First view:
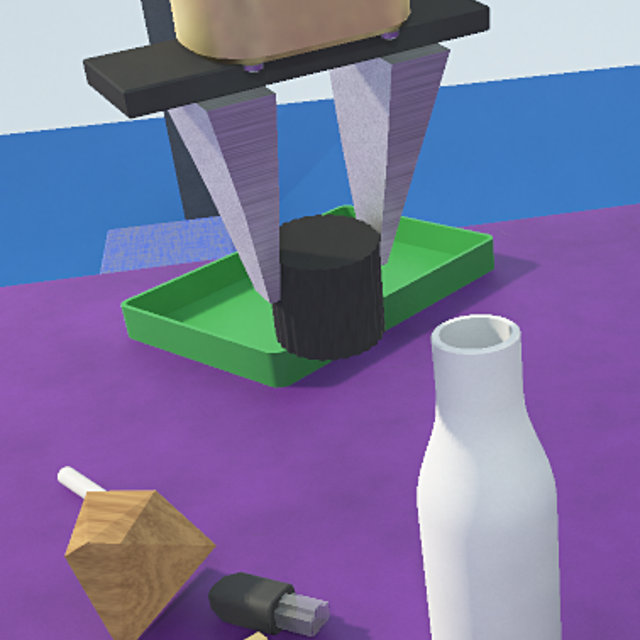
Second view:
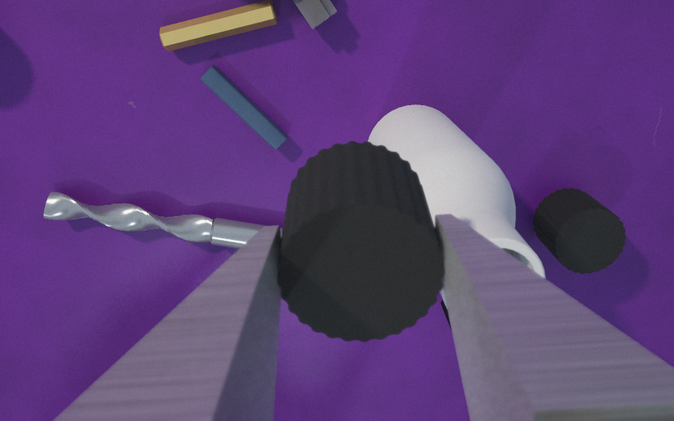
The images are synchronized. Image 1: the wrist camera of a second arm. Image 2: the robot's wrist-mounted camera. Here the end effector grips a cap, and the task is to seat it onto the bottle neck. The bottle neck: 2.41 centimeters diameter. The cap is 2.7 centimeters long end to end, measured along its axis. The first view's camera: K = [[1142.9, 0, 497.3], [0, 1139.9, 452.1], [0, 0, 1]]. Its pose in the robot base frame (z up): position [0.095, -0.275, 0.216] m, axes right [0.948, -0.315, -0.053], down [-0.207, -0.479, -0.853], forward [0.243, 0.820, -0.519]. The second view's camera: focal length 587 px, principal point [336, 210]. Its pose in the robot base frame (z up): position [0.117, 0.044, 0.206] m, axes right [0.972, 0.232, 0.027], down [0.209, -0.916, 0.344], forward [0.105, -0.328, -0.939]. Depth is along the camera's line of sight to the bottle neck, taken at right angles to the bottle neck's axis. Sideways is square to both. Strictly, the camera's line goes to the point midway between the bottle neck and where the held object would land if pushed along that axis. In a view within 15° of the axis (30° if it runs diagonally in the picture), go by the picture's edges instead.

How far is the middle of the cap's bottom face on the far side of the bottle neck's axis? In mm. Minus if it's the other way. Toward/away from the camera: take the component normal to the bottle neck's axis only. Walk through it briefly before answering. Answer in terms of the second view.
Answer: The second view: leading end at [355, 204], bottle neck at [494, 286]
The first view: leading end at [330, 330], bottle neck at [475, 332]
Let g be the gap along the axis, d the offset away from the second view's camera, and s the offset to the right in the second view
s ≈ -20.9 mm
In the second view it looks -28.7 mm out along the axis: 0.53 g + 0.84 d + 0.12 s = -28.7
In the first view it looks 3.3 mm out along the axis: 0.9 g - 0.26 d + 0.34 s = 3.3
Solving: g = 2.2 mm, d = -32.5 mm
So: -32.5

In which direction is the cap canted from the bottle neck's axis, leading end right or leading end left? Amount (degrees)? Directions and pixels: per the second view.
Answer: 5° right

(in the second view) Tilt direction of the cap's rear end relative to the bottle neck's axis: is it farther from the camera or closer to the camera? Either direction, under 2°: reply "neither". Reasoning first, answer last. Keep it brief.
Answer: If it were straight, the cap would be seen about 20° from end-on
It's seen about 28° from end-on
Its rear end leans 28 - 20 = 8° farther from the camera, so its leading end points closer to the camera
So: Farther
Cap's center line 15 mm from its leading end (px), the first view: [325, 281]
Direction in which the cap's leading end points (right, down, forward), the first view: [-0.01, 0.77, 0.63]
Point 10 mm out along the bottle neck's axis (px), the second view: [507, 308]
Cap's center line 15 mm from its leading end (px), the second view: [358, 241]
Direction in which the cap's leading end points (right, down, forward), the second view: [0.00, -0.48, 0.88]
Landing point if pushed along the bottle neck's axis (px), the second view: [355, 201]
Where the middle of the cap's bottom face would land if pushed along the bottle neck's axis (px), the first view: [331, 338]
